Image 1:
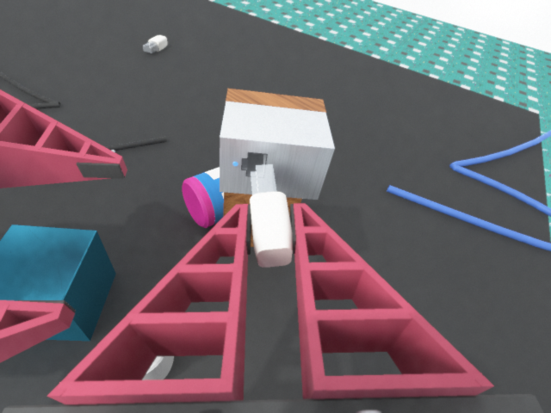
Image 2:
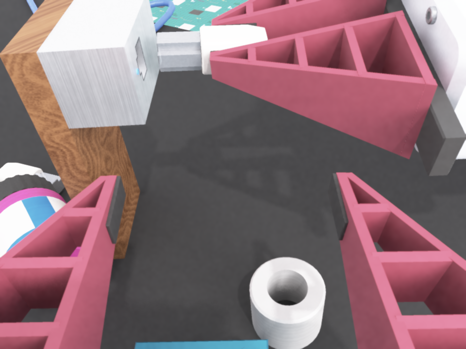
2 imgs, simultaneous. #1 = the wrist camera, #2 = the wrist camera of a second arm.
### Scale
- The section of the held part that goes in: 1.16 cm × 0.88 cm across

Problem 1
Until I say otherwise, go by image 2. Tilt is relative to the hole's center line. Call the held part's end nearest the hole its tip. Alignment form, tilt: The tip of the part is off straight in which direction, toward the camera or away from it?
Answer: The tip is off straight by 7° toward the camera.
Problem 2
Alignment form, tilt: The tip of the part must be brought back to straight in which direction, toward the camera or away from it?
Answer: The tip must be brought back 7° away from the camera.
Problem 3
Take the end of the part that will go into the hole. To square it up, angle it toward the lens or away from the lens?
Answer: Away from the lens
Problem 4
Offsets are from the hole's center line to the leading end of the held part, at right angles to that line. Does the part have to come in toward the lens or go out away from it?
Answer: in
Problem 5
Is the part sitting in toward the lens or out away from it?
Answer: out
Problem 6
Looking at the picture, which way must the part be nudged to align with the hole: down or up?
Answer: Down
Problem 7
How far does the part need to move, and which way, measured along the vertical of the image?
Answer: 1.8 mm toward the bottom
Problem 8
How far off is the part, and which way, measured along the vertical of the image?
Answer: 1.8 mm toward the top
